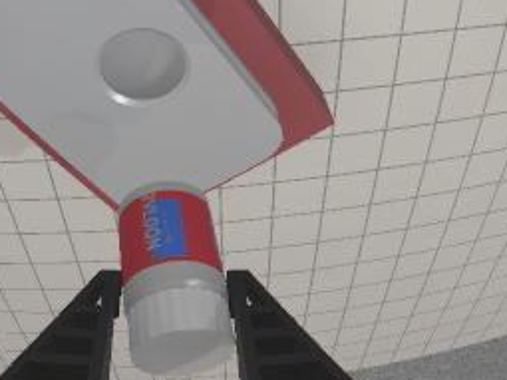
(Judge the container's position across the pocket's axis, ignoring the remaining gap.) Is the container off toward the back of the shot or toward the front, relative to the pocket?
Toward the back
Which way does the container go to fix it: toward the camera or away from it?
Toward the camera, 15 mm.
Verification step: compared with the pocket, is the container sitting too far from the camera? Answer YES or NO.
YES
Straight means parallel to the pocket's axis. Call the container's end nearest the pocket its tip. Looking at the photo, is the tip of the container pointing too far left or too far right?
It's pointing too far left.
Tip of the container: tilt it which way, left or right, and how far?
4° to the right
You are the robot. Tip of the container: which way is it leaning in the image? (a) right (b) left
b
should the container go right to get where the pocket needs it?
no
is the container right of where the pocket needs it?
yes
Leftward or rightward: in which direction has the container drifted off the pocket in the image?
Rightward
